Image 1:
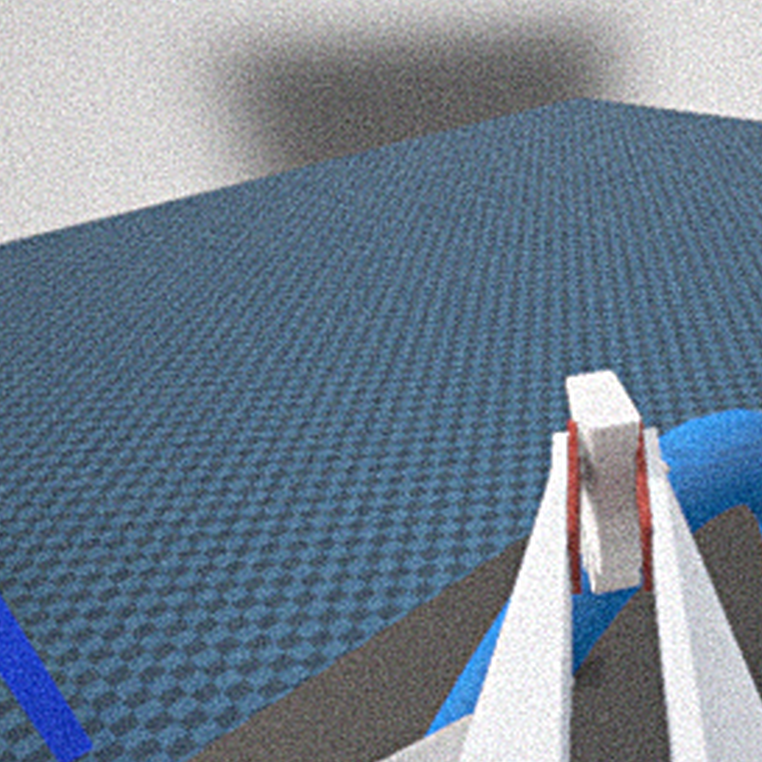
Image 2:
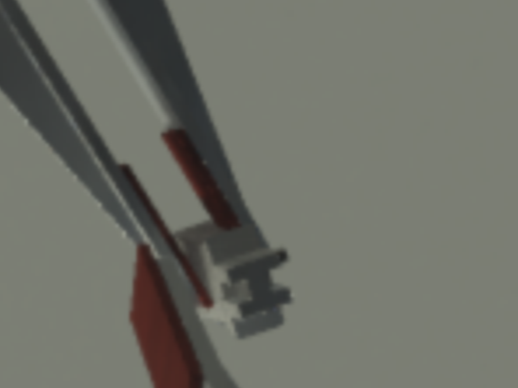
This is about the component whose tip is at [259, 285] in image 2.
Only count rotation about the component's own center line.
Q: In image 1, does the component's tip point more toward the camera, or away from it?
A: Away
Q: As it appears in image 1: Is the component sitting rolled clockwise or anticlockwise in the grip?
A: Anticlockwise
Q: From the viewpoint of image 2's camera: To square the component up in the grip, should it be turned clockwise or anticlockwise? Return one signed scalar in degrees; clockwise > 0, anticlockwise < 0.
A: -13
